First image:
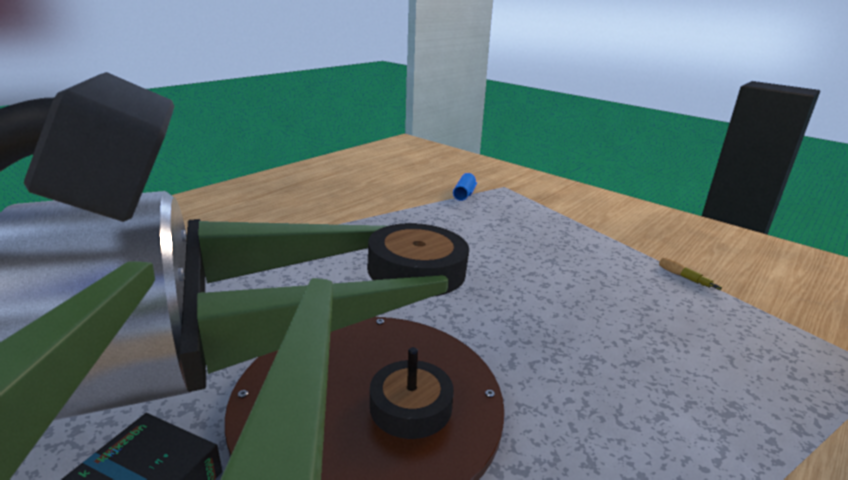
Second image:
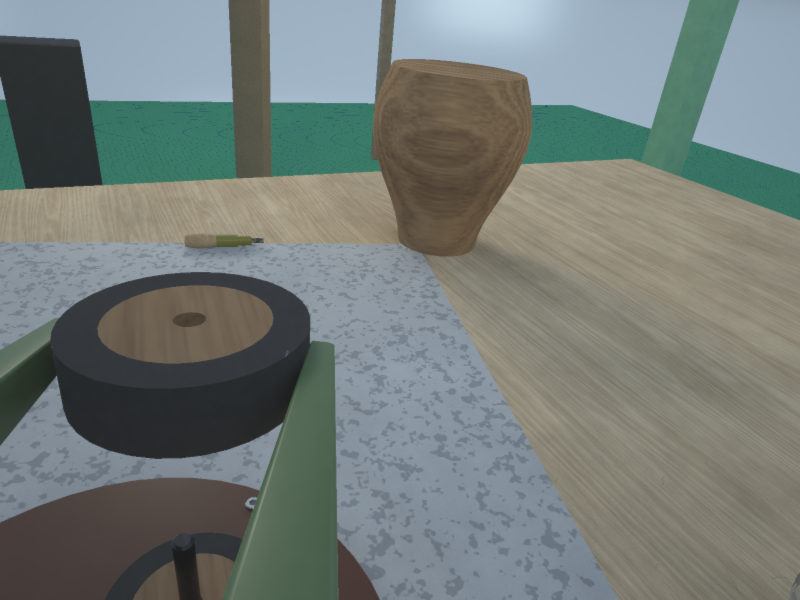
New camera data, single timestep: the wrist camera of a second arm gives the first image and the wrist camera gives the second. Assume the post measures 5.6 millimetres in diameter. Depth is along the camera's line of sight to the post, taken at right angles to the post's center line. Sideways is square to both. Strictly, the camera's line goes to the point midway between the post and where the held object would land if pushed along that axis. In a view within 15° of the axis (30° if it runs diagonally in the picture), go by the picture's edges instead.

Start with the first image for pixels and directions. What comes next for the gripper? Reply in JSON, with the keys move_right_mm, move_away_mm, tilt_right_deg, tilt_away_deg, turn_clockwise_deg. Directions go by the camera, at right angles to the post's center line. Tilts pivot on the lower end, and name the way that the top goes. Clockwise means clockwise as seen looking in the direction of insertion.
{"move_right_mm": -0.2, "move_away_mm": 8.7, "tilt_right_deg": -3, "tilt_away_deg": -1, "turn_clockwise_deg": 0}
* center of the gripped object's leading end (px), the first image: (416, 272)
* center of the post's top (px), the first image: (413, 349)
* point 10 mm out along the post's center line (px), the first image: (413, 334)
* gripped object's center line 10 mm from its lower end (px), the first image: (418, 253)
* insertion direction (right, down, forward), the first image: [-0.04, 0.89, 0.45]
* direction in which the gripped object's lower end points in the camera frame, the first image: [-0.09, 0.90, 0.43]
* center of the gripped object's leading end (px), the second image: (194, 383)
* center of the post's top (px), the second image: (182, 539)
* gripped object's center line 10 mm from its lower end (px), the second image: (191, 342)
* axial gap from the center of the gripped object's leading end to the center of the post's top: 54.0 mm
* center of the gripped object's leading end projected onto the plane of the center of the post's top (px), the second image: (210, 552)
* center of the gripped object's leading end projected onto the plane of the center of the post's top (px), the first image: (413, 359)
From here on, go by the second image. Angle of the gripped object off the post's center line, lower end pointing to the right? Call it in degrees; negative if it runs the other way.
-1
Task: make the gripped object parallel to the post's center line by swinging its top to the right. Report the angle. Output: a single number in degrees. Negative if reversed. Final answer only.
-1
